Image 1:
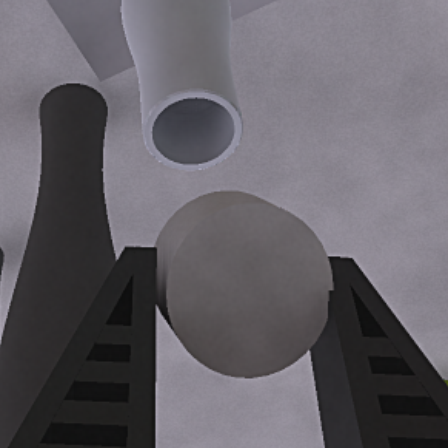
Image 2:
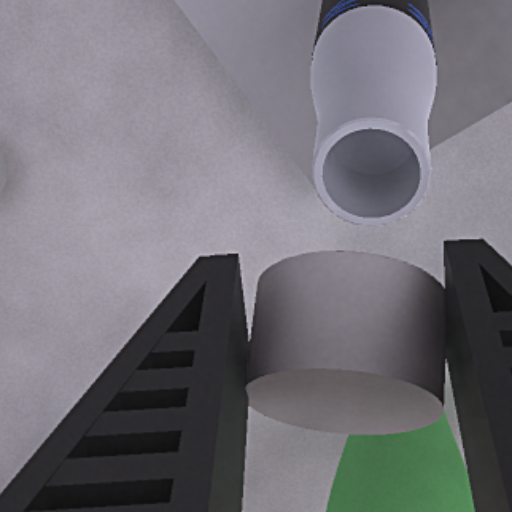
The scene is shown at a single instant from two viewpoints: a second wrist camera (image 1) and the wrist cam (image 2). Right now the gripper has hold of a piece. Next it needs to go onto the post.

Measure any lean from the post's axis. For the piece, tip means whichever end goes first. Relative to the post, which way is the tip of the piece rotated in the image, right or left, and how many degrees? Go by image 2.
Right, 2 degrees
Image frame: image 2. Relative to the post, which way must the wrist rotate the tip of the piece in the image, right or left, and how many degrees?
Left, 2 degrees
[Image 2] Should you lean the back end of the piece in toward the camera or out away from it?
toward
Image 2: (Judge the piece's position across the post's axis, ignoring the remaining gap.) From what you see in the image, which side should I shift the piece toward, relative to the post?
The right
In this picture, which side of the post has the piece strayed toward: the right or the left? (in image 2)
It has strayed toward the left.
